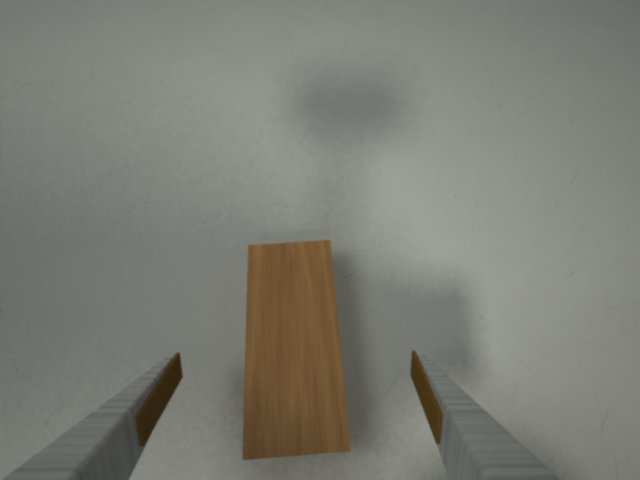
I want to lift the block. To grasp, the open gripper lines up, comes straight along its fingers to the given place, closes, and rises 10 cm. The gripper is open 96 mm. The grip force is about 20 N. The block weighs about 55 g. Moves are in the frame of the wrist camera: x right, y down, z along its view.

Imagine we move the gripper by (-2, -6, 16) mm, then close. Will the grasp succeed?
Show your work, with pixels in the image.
Open fingertips: (190, 339) and (398, 338)
Their height above the table: 21 mm
Way in: clear.
The fingers overlap it by 6 mm from their tips.
Width at the pads: 43 mm
Once gripped, the pads press on it about 5° from head-on.
Weight: about 55 g
Center of mass: (294, 340)
The pads can hold that.
Answer: Yes.

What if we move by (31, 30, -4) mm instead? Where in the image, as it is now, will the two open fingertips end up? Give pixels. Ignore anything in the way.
(254, 441) and (490, 438)

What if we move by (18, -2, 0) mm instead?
(225, 360) and (454, 358)
